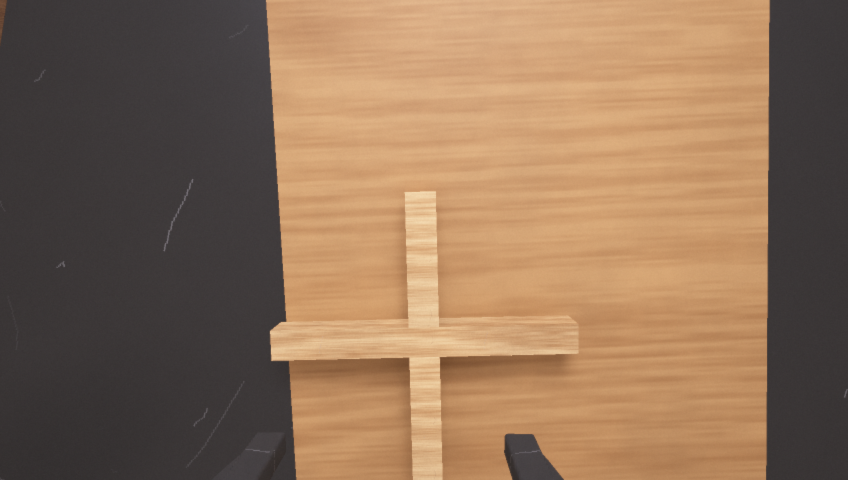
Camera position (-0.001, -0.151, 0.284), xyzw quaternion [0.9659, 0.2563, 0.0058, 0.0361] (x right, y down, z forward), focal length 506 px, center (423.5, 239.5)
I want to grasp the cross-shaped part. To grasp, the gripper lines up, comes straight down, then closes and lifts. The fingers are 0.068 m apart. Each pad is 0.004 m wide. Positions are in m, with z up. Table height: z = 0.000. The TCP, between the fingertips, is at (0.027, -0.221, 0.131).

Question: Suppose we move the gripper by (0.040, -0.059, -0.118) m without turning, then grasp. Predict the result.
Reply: It's held firmly, and lifts cleanly.

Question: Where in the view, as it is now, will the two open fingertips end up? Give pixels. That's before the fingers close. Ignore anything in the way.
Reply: (357, 465) and (480, 466)

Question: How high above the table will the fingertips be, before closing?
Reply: 0.013 m
